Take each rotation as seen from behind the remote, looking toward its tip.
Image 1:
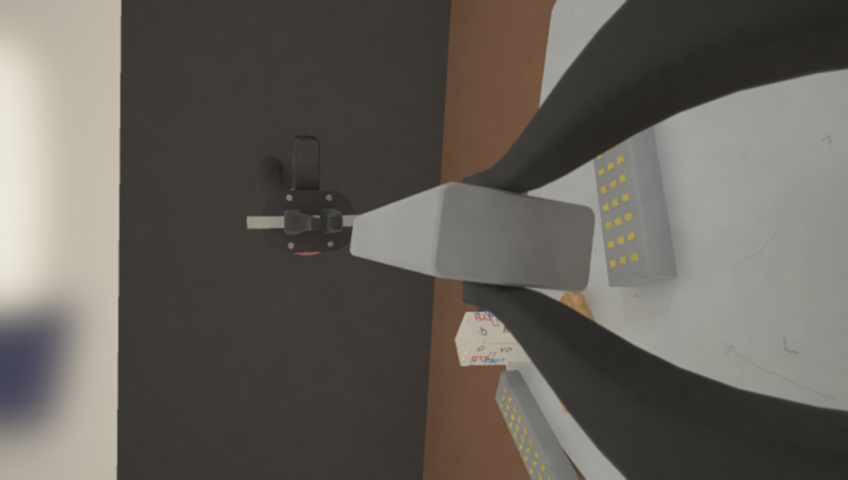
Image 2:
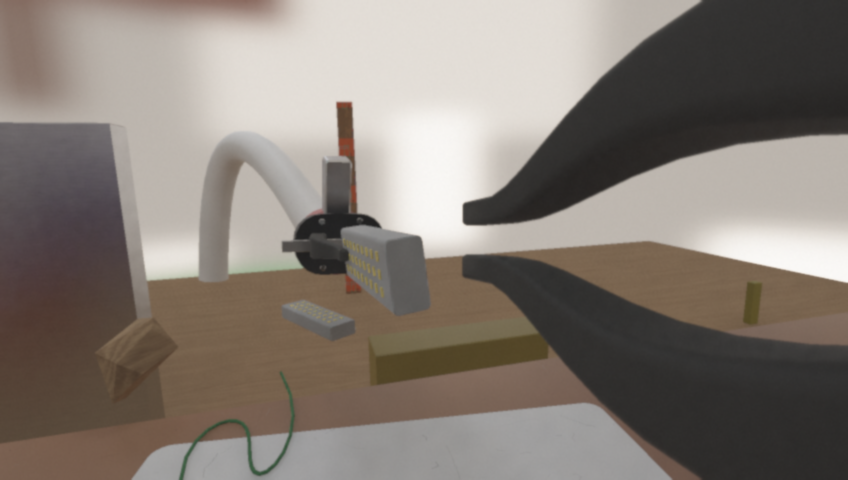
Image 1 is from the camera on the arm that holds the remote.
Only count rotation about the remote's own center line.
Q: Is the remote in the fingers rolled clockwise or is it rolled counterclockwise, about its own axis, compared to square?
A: Clockwise
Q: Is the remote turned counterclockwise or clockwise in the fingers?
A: Clockwise
